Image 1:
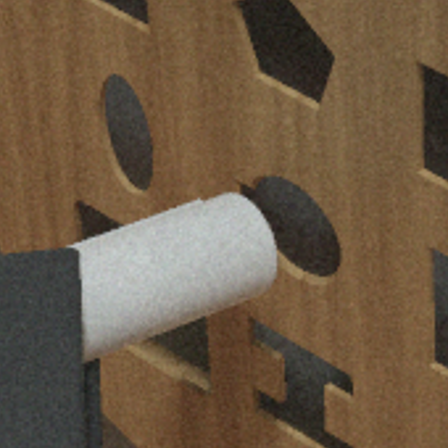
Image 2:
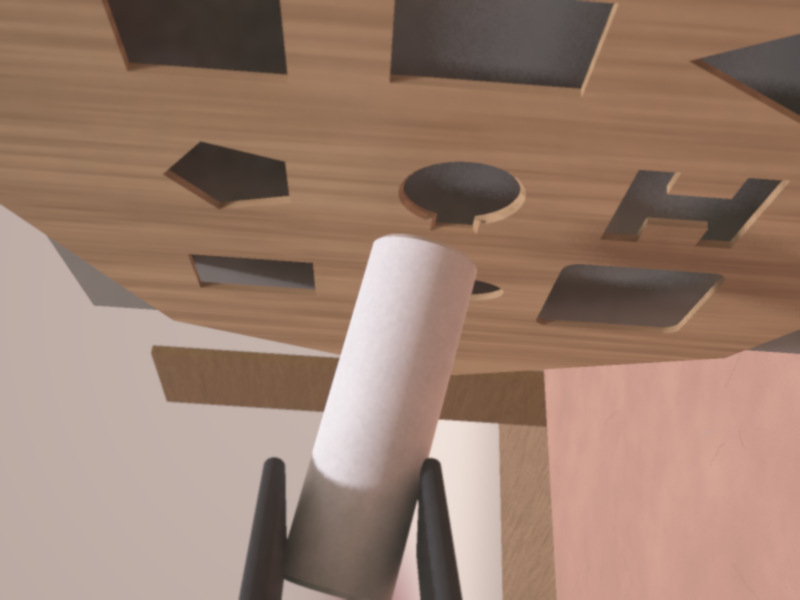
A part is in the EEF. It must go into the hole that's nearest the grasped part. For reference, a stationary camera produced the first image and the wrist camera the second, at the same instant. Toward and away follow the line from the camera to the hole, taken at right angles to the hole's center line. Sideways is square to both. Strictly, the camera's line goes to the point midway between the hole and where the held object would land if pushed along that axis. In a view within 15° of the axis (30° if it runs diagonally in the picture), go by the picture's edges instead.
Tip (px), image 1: [246, 242]
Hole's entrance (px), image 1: [293, 230]
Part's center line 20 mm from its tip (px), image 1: [153, 277]
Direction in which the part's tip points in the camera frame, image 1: [0.77, -0.31, 0.56]
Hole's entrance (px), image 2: [461, 195]
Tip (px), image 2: [426, 253]
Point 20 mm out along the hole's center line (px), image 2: [458, 300]
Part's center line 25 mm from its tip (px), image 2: [387, 395]
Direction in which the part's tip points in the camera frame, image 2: [0.26, -0.93, 0.25]
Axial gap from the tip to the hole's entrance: 12.0 mm
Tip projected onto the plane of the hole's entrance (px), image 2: [429, 192]
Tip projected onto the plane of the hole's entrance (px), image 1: [294, 206]
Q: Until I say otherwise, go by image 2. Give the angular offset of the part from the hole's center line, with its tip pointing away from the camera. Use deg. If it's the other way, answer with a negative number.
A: -8
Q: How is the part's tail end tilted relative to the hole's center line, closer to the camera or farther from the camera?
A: Farther
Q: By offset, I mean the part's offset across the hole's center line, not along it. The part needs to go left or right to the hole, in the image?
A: Right
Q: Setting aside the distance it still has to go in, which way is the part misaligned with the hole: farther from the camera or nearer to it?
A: Nearer
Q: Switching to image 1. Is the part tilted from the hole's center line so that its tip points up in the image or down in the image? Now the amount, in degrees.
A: 14° down
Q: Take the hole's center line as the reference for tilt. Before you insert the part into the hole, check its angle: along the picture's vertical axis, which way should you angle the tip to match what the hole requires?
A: Up
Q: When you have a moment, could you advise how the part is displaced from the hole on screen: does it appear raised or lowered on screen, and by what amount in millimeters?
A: Raised, 3.2 mm
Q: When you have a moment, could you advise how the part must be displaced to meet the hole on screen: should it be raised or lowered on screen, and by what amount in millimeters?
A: Lowered, 3.2 mm
